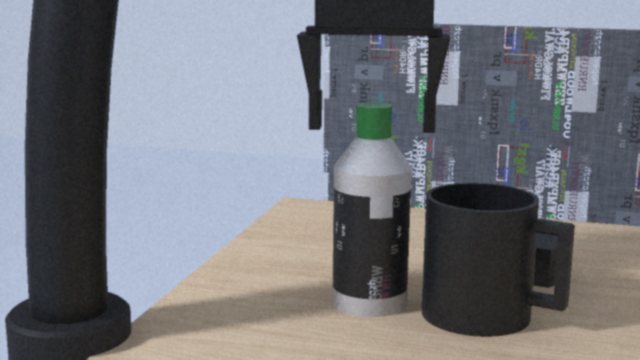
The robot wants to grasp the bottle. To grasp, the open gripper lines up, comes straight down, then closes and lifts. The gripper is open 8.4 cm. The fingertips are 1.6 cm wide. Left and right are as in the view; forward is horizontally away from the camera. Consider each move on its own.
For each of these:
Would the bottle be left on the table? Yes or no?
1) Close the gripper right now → Yes
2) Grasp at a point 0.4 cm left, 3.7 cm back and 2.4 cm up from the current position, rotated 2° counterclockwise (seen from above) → No
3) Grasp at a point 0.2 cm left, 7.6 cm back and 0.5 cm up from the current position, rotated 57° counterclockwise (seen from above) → Yes
